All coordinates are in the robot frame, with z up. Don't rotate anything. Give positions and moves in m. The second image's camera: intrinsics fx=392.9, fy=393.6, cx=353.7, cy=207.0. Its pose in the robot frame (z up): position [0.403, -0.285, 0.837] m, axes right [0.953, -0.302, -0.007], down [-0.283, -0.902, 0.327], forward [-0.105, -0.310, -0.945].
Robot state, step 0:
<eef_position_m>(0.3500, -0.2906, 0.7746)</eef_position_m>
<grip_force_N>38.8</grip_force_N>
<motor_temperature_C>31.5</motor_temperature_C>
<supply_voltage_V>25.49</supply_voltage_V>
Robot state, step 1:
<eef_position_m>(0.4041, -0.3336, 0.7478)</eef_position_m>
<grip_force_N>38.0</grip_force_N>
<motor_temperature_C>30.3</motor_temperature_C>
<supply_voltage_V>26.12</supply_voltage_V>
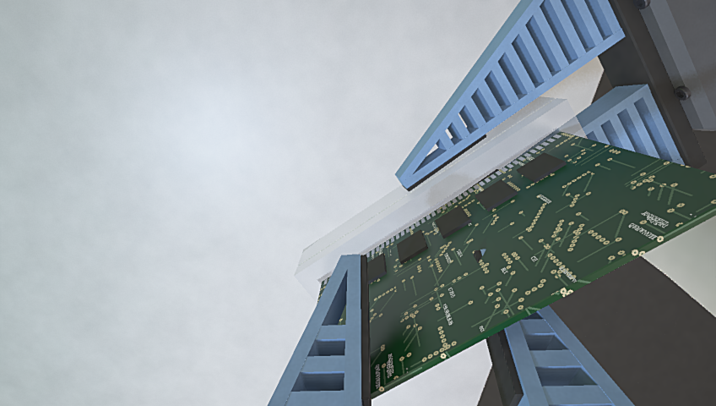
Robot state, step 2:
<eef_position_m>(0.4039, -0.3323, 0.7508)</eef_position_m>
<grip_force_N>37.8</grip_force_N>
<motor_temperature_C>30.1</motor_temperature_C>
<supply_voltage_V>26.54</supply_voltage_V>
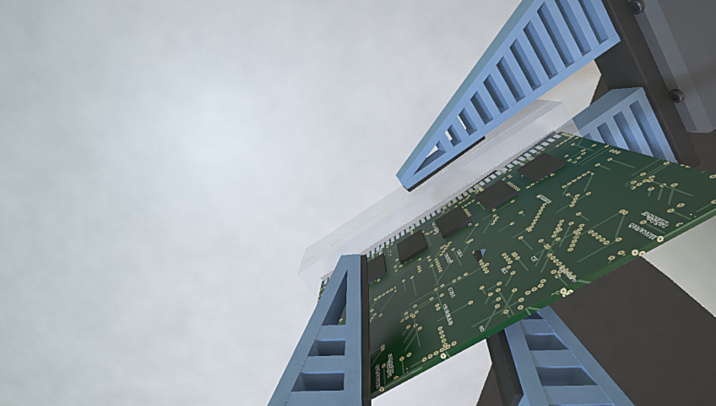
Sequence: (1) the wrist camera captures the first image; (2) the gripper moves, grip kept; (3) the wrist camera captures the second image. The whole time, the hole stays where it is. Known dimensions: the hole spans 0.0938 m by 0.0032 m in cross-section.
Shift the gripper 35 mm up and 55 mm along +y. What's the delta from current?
(0.0000, 0.0550, 0.0350)
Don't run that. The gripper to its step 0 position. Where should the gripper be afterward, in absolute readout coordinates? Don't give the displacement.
(0.3500, -0.2906, 0.7746)
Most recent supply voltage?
26.54 V
